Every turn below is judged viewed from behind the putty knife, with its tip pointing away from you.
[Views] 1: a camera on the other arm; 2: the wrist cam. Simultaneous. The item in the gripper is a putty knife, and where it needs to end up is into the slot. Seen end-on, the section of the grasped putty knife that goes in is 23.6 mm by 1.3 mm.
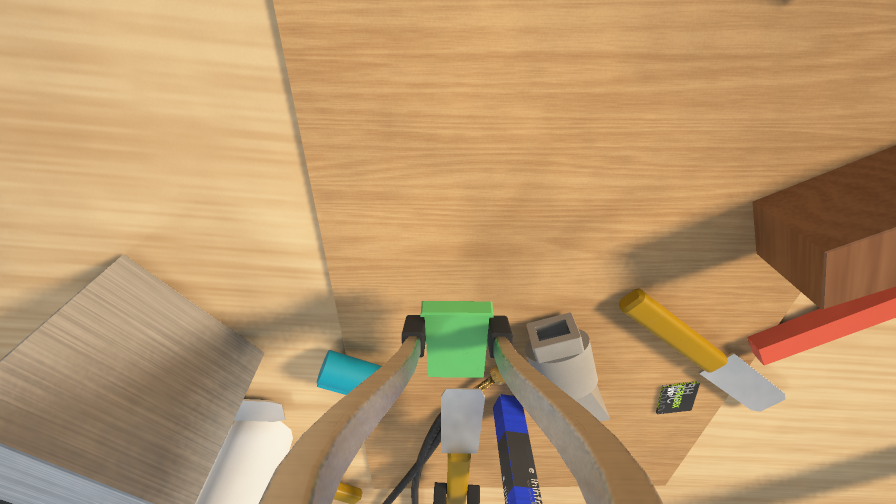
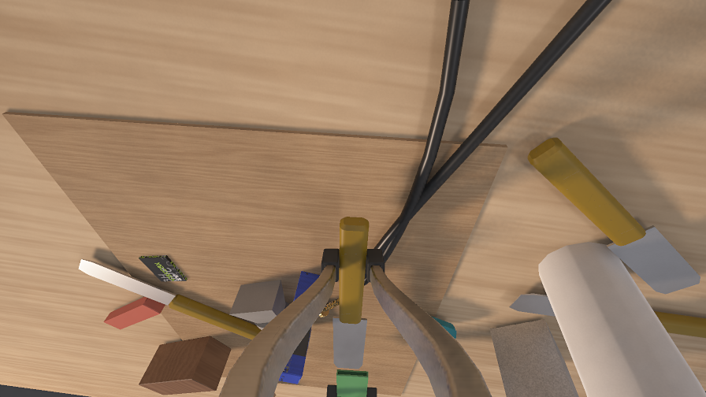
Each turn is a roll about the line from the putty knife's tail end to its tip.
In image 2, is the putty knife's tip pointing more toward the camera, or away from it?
Away

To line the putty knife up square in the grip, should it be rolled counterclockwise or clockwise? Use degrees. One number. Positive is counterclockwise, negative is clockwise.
+3
